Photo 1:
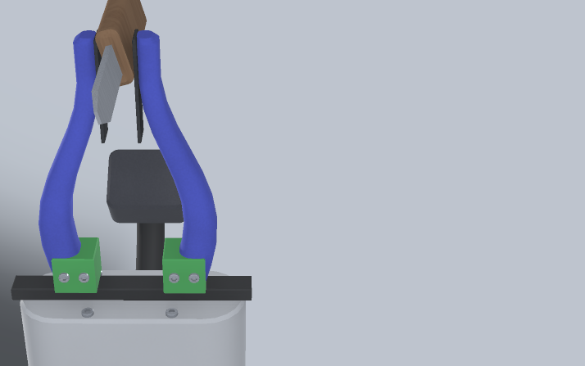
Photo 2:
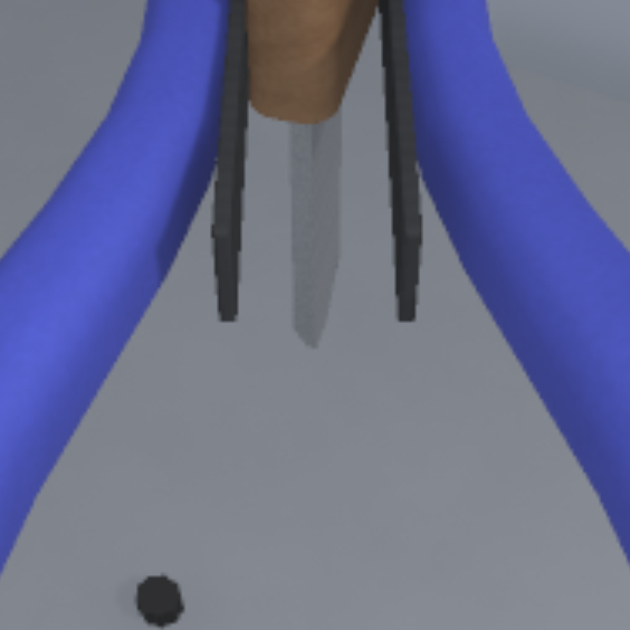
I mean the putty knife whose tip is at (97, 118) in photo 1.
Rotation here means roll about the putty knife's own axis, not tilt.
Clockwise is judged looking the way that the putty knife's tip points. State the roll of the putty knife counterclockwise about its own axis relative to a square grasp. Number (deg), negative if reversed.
-15

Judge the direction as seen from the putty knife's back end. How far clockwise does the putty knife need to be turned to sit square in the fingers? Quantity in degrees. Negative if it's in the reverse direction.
-15

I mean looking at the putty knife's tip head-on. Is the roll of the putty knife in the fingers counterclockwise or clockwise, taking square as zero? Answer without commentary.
counterclockwise

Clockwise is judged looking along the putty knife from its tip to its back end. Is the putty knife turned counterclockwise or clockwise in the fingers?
counterclockwise
